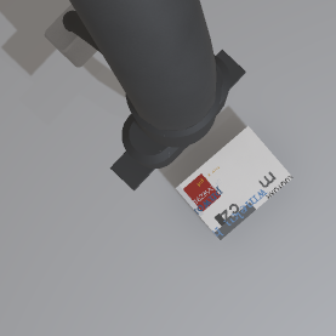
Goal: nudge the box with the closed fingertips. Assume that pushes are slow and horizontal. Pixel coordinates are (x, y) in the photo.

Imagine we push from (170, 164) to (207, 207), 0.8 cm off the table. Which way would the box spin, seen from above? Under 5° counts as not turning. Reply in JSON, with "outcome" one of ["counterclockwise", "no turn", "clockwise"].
{"outcome": "counterclockwise"}
